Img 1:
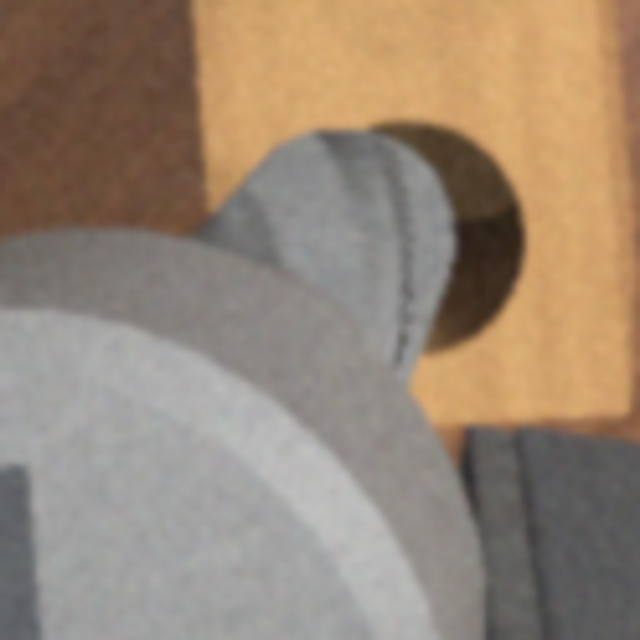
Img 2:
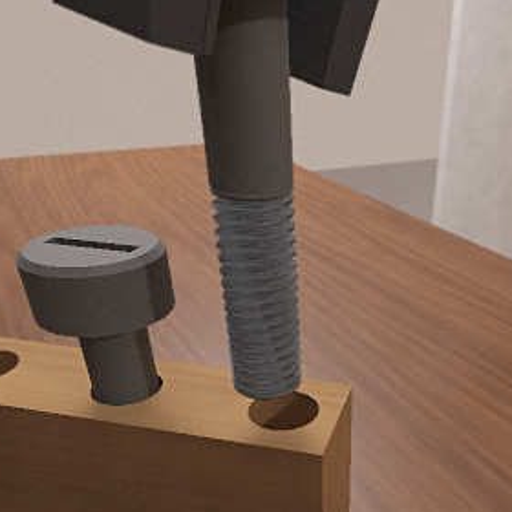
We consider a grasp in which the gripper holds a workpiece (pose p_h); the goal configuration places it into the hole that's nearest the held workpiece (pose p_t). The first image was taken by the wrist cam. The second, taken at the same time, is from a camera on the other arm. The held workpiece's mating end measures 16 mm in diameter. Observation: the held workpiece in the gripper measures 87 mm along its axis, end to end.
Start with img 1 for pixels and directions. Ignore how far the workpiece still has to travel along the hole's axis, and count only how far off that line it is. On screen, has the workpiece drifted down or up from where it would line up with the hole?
Up
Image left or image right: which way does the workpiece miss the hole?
Image left
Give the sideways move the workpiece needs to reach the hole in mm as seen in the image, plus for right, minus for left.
+3.6 mm
